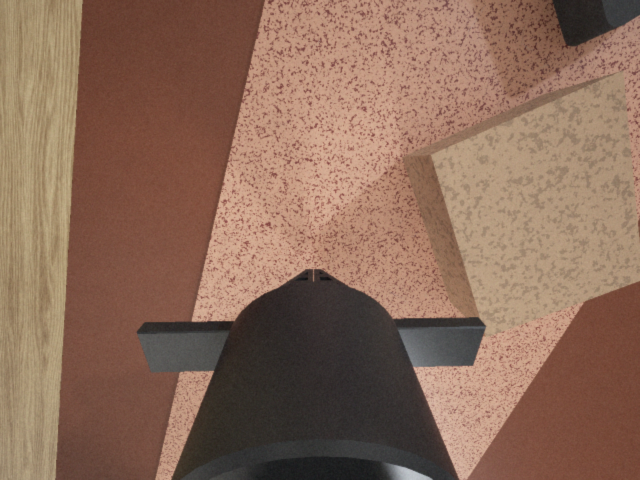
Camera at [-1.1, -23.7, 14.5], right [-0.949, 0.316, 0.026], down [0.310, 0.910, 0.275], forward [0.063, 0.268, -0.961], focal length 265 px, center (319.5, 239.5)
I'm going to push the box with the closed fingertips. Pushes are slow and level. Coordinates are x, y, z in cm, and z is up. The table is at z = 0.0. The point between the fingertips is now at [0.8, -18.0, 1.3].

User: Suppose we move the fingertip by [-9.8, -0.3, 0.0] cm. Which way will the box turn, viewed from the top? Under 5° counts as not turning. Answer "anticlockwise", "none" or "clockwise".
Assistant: none
